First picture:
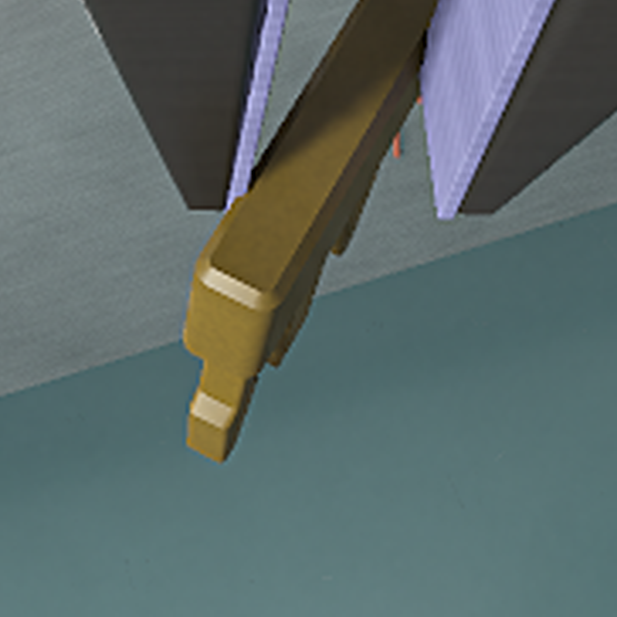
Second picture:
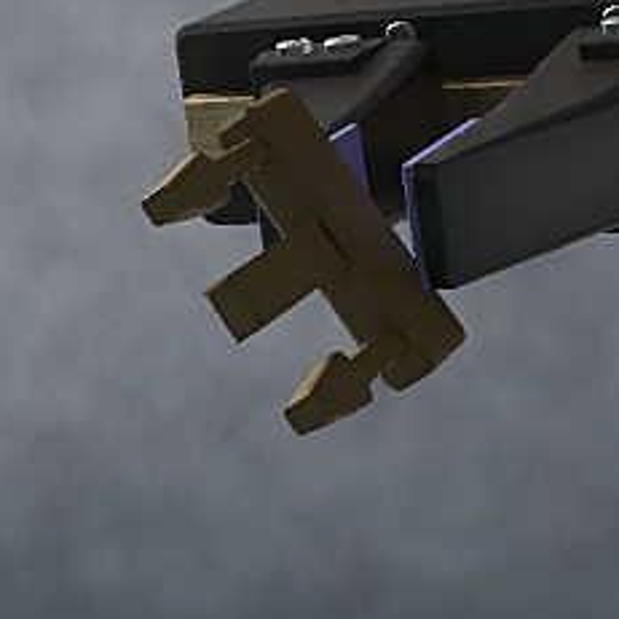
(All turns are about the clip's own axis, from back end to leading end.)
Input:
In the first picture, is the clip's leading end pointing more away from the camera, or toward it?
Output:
Away

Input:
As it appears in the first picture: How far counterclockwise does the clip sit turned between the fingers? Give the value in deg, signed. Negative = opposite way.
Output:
-30
